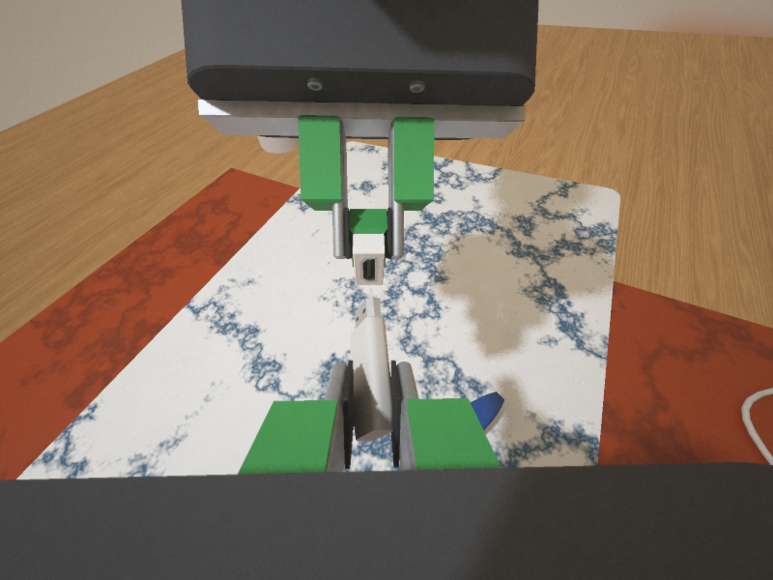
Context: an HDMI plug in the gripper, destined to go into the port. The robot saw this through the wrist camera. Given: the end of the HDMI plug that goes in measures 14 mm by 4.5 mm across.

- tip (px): [365, 306]
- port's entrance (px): [369, 270]
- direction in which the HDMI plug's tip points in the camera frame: [-0.09, -0.81, 0.58]
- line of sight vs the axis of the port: 53°
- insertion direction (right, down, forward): [-0.04, -0.83, 0.56]
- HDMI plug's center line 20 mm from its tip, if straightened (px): [365, 357]
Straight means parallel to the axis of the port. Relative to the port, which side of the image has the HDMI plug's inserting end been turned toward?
Left
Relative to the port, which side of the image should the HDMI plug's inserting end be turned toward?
Right
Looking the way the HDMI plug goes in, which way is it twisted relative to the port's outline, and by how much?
Clockwise, 26°
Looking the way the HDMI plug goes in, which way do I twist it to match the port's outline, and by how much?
Counterclockwise, 26°
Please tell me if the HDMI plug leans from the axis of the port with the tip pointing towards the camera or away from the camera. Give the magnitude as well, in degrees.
2° away
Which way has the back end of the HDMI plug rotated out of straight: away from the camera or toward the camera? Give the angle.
Toward the camera, 2°
